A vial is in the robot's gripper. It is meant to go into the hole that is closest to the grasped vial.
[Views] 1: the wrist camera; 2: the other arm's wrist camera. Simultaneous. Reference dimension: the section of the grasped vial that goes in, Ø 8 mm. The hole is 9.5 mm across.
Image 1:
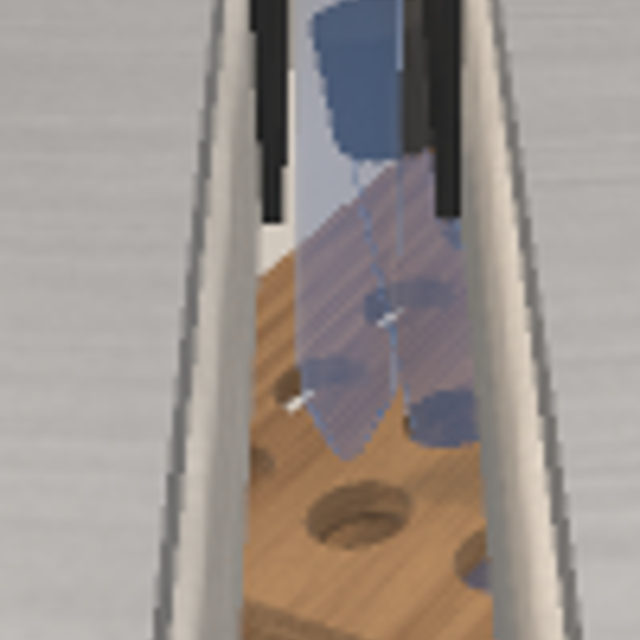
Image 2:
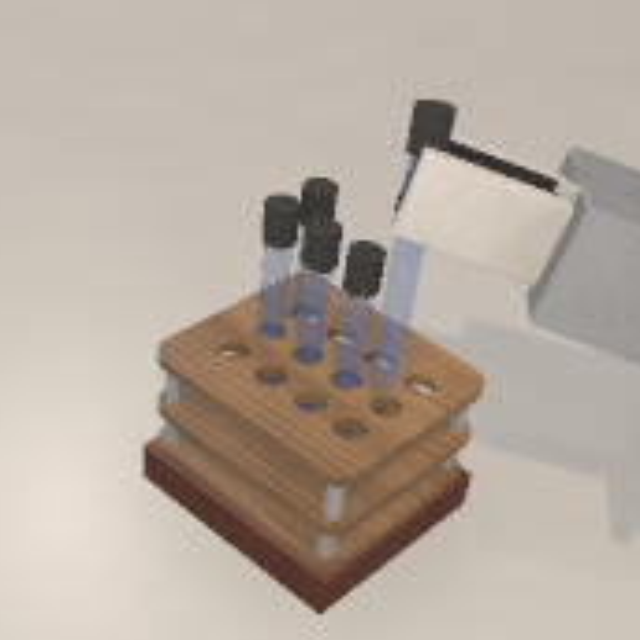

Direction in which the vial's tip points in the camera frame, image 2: [-0.11, 0.81, 0.57]
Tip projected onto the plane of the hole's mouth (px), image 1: (357, 498)
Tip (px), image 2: (381, 390)
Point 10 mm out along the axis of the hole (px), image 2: (391, 378)
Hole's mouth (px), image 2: (386, 406)
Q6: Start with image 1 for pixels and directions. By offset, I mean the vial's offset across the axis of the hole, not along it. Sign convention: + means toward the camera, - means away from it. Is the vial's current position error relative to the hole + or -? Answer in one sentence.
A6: The error is -.
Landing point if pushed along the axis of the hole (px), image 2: (378, 405)
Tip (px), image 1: (346, 454)
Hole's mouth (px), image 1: (359, 514)
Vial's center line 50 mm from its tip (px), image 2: (414, 215)
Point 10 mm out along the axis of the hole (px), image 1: (337, 428)
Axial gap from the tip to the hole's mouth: 5.3 mm
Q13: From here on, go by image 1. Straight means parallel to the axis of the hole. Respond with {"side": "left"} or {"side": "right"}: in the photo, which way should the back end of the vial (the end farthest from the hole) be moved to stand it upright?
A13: {"side": "left"}
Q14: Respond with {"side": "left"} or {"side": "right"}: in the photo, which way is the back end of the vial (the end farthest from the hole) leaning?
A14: {"side": "right"}
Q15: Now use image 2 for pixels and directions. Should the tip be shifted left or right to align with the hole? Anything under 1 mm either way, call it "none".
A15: Right
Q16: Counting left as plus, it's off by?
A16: 2.3 mm
